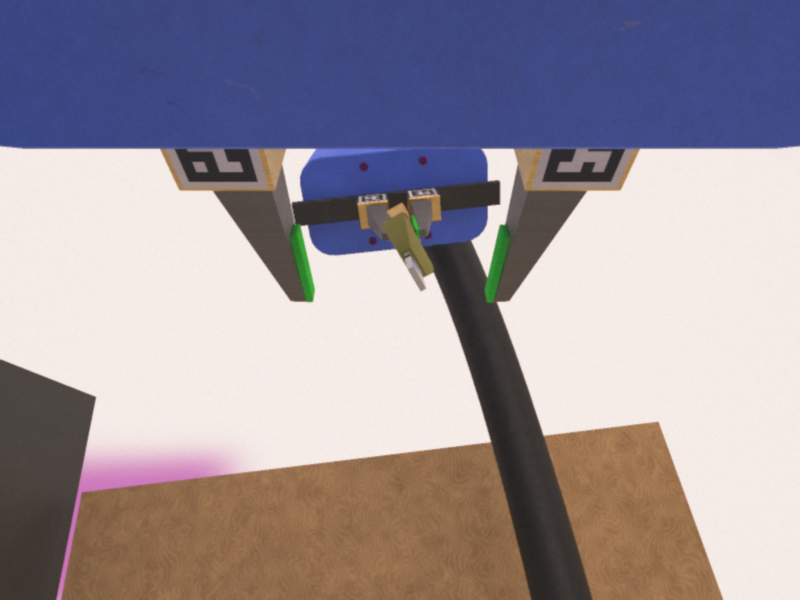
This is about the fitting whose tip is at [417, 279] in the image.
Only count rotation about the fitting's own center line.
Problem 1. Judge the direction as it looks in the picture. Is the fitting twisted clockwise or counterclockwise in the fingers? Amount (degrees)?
Counterclockwise, 24 deg
